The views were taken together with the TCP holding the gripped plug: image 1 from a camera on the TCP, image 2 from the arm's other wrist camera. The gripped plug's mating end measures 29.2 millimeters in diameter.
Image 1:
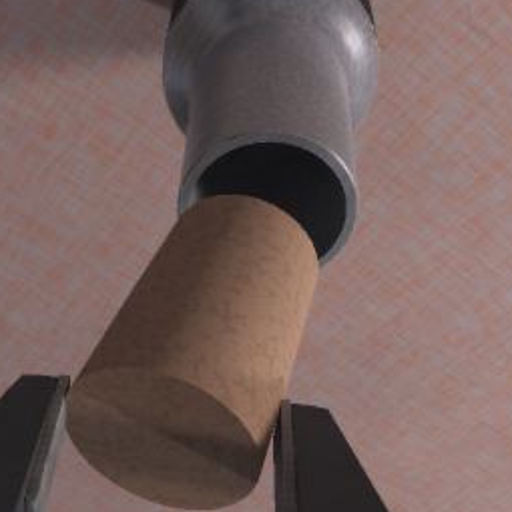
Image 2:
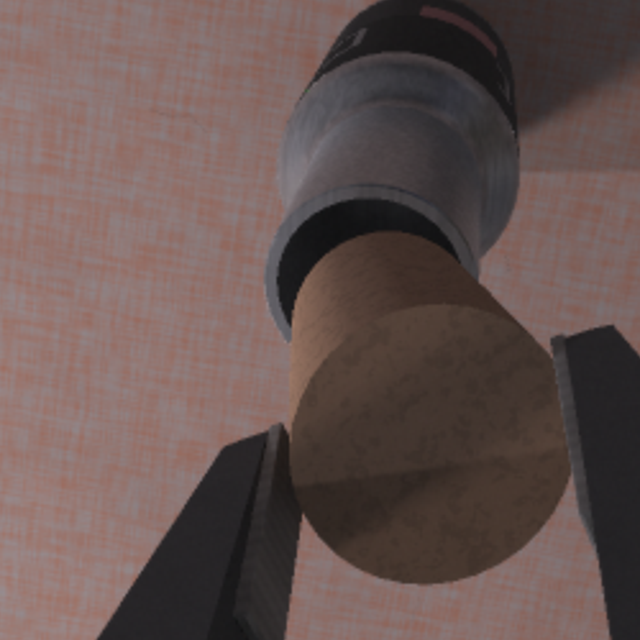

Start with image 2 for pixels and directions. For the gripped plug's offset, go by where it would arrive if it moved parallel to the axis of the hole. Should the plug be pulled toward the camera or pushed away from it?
pushed
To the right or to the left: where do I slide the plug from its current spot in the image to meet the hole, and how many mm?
To the left, 3.5 mm
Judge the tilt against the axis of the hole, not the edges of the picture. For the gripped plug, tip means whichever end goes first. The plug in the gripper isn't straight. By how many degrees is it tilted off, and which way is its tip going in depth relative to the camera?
11°, tip away from the camera
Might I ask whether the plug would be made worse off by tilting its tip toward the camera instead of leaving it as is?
No
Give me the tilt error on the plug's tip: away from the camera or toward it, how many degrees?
Away from the camera, 11°
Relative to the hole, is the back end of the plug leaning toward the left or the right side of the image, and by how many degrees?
Toward the right side, 10 degrees
